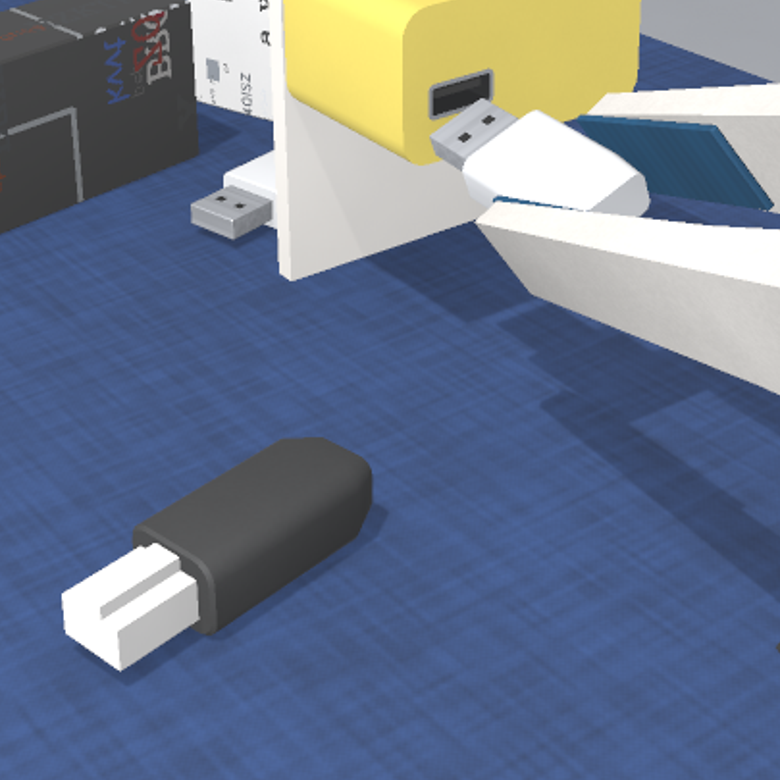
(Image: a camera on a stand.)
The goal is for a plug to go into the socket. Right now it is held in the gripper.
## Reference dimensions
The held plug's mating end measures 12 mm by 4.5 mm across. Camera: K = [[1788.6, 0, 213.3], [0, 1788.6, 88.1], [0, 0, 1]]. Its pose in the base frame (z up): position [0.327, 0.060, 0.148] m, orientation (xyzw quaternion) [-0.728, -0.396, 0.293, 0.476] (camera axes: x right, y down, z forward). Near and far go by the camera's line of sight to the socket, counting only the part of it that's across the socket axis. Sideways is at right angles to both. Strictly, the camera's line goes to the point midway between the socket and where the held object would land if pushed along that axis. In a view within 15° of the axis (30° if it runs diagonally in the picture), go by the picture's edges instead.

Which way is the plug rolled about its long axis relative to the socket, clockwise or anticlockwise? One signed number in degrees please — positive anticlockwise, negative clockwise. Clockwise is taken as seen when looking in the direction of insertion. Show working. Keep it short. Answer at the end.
Across its tip, its midline runs from [431, 145] to [484, 106]
Matched to the socket, that would run from [430, 134] to [486, 117]
So it's rolled about 21° anticlockwise
Answer: 21
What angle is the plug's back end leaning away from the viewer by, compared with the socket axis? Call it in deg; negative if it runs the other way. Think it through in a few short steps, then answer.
If it were straight, the plug would be seen about 44° from end-on
It's seen about 47° from end-on
Its back end leans 47 - 44 = 3° away from the viewer, so its tip points toward the viewer
Answer: 3
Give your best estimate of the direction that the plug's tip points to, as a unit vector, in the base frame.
[-1.00, -0.01, 0.07]
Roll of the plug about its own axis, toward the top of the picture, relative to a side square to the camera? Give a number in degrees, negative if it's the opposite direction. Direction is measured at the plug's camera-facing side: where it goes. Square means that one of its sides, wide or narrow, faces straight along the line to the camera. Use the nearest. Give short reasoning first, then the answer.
Across its tip, its midline runs from [431, 145] to [484, 106]
Square to the camera, that would run from [439, 156] to [476, 95]
So it's rolled about 31° toward the top of the picture
Answer: 31
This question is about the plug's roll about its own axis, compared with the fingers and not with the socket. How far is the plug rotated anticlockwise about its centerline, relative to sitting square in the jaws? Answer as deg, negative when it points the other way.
-8
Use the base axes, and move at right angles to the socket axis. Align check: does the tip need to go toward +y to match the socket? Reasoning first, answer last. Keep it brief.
Move toward the bottom of the picture ≈ -5.0 mm, along [0.00, -0.56, -0.83]
Move away from the viewer ≈ 0.6 mm, along [0.00, 0.83, -0.56]
y: -5.0 × -0.56 + 0.6 × 0.83 = 3.3 mm
Answer: yes
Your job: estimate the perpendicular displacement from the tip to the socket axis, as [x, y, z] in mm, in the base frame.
[0.0, 3.3, 3.8]
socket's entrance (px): [461, 94]
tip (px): [458, 125]
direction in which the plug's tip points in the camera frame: [-0.52, -0.36, 0.77]
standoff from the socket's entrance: 3.5 mm
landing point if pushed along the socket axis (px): [445, 119]
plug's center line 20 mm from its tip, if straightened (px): [536, 165]
